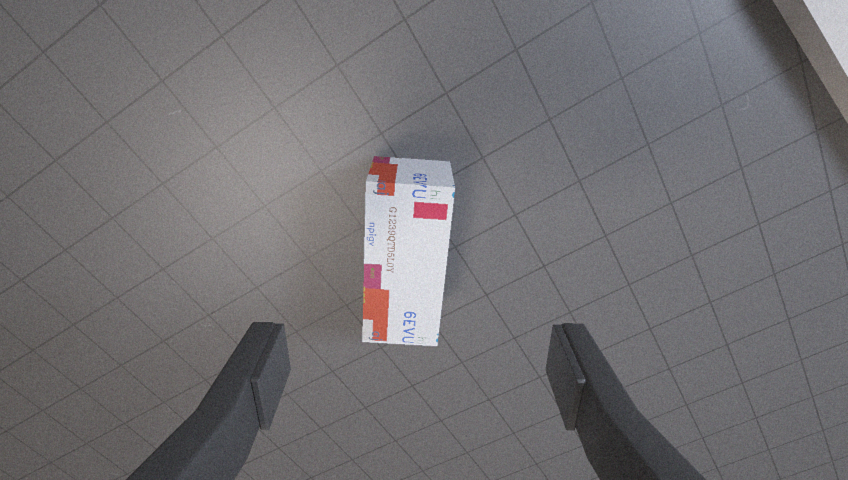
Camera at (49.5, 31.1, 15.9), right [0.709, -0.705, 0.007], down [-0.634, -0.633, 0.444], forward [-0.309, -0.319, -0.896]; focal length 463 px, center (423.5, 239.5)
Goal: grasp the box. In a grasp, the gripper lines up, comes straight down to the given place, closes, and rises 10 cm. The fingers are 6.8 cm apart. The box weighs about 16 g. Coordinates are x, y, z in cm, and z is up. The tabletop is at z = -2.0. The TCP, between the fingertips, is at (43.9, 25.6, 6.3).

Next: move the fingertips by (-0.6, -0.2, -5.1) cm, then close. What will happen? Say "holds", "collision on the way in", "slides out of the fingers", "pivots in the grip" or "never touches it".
never touches it
